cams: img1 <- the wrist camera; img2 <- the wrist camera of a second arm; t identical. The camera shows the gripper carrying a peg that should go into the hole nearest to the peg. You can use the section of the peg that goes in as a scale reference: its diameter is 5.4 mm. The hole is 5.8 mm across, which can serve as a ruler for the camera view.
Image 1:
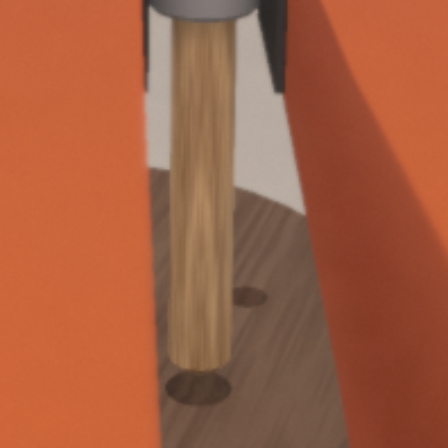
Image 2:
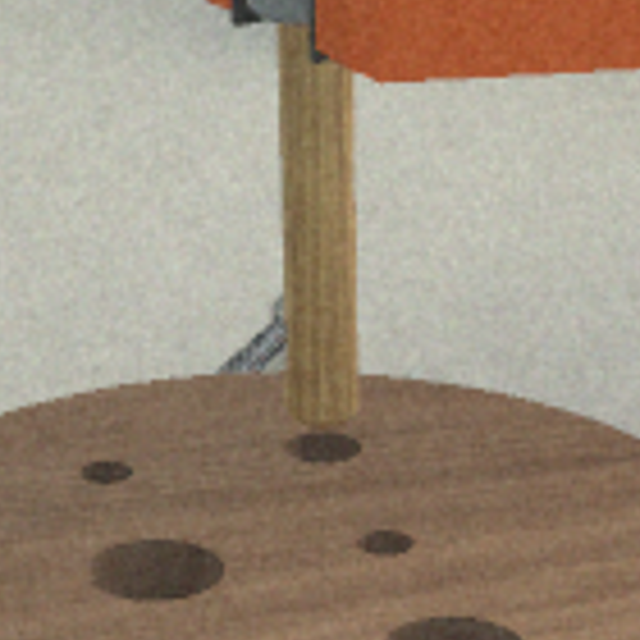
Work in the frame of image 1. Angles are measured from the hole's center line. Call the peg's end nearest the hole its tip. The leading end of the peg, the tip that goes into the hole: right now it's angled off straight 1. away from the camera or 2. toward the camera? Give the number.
2

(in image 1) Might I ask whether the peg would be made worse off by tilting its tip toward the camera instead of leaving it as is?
Yes
